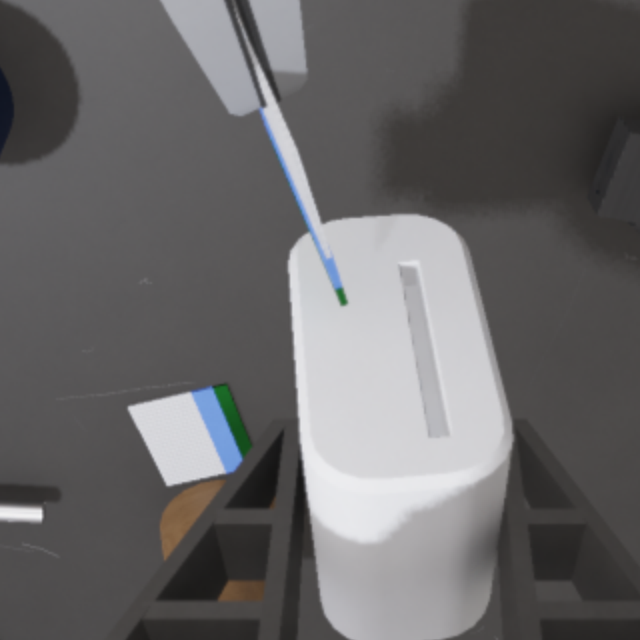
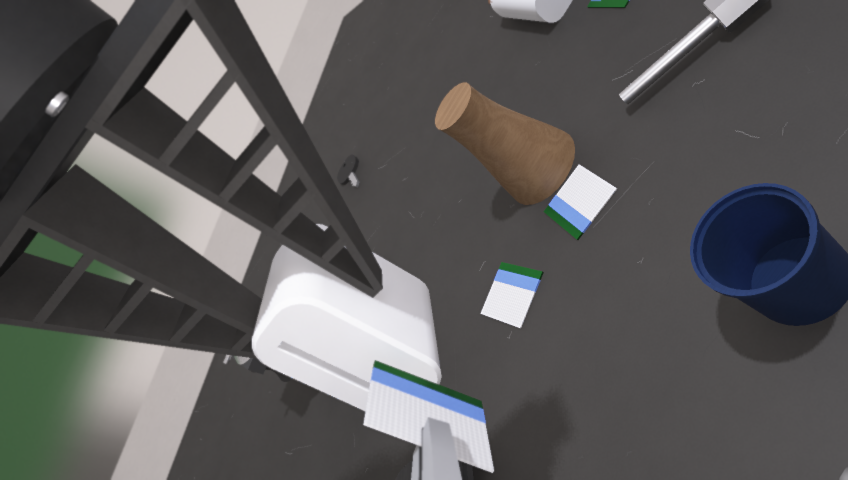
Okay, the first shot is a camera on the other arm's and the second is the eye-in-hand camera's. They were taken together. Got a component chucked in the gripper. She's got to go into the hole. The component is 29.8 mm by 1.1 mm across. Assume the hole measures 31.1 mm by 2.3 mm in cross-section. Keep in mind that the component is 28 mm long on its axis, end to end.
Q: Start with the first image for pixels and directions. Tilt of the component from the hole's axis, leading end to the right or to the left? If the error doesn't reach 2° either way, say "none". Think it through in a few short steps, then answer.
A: Leading end at [309, 222]
20 mm back along its center line: [271, 111]
If it were straight, that would be at [297, 84]
The difference has a component of 25.2 px to the left
At about 8.52 px/mm, that's 25.2 / 8.52 = 3.0 mm
Its rear end leans asin(3.0 / 20) = 9° that way, so its leading end points to the right
Answer: Right
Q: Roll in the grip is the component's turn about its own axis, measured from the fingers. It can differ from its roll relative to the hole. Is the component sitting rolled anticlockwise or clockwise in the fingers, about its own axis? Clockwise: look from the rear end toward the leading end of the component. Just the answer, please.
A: Clockwise
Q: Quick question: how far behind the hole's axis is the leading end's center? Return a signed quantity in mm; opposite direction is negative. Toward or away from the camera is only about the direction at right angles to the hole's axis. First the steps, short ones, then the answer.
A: The first image: leading end at [309, 222], hole at [423, 342]
The second image: leading end at [428, 382], hole at [333, 370]
Let g be the gap along the axis, d the offset away from the first image's camera, and s the offset to the right in the first image
s ≈ -14.4 mm
In the first image it looks 15.7 mm out along the axis: 0.72 g + 0.69 d + 0.06 s = 15.7
In the second image it looks 24.1 mm across the axis (right is positive): 0.84 d - 0.55 s = 24.1
Solving: g = 4.5 mm, d = 19.3 mm
Answer: 19.3
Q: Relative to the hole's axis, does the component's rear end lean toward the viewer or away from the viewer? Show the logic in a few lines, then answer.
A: If it were straight, the component would be seen about 53° from end-on
It's seen about 41° from end-on
Its rear end leans 53 - 41 = 12° toward the viewer, so its leading end points away from the viewer
Answer: Toward
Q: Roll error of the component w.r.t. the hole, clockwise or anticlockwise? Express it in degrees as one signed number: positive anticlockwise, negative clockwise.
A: 13
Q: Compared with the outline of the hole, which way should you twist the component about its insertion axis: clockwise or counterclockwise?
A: Twist it clockwise.
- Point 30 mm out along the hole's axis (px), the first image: [429, 130]
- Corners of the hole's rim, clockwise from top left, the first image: [400, 263], [417, 262], [450, 434], [431, 436]
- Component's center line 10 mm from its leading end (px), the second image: [428, 403]
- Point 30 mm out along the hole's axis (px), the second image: [326, 468]
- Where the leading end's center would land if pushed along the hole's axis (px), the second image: [426, 370]
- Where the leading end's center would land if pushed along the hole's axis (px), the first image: [311, 247]
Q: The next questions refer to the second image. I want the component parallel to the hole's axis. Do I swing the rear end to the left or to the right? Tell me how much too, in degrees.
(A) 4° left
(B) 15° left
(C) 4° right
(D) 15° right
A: C
